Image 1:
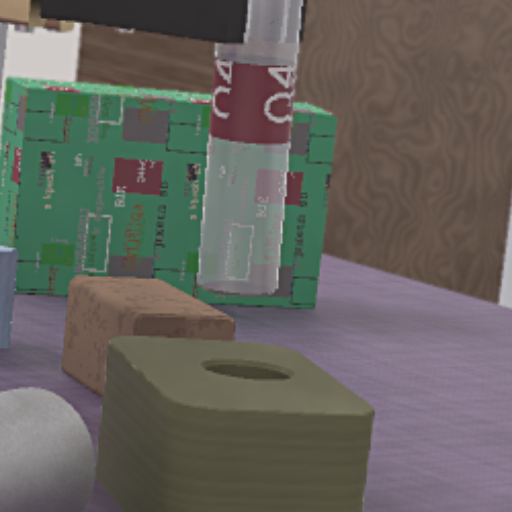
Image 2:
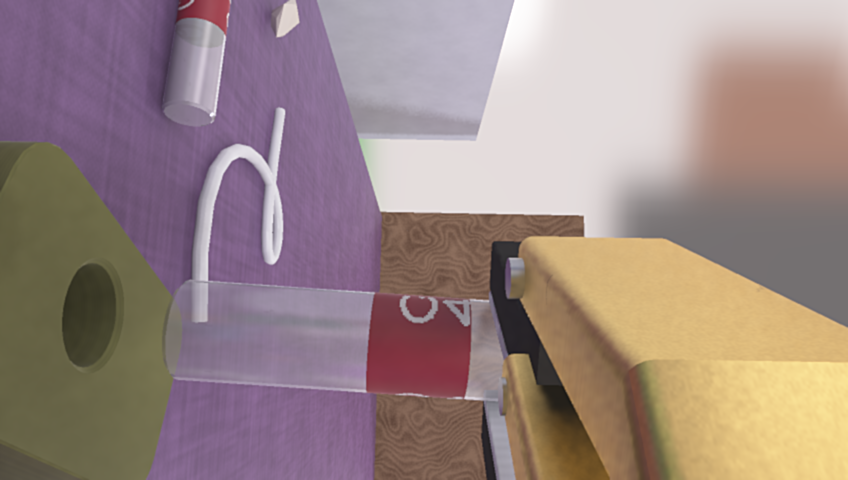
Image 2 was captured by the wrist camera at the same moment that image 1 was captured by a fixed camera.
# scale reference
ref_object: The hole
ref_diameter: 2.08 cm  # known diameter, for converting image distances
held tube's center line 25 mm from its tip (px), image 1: (245,186)
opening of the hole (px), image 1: (248,369)

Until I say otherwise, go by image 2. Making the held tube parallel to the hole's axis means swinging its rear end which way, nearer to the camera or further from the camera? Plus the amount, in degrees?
1° nearer

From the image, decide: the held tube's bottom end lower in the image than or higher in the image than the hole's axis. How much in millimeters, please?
2 mm lower

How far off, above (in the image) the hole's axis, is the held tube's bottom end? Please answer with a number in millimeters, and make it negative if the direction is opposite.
-2
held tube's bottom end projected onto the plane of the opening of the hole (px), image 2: (82,327)
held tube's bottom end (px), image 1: (237,288)
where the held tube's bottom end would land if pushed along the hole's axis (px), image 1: (228,365)
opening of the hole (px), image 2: (96,314)

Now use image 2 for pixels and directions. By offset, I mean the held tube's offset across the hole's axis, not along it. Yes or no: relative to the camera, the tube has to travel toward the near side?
No

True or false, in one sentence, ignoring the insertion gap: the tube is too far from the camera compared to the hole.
False, it is not too far from the camera.

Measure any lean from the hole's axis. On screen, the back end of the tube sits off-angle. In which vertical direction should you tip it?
Up

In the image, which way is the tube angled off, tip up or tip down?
Tip up
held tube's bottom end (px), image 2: (180,328)
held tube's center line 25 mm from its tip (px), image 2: (309,337)
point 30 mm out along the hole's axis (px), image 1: (262,247)
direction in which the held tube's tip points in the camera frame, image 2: [-1.00, -0.07, -0.02]
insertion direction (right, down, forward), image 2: [-1.00, -0.02, 0.00]

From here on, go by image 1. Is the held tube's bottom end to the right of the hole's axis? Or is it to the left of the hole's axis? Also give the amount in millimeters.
5 mm left
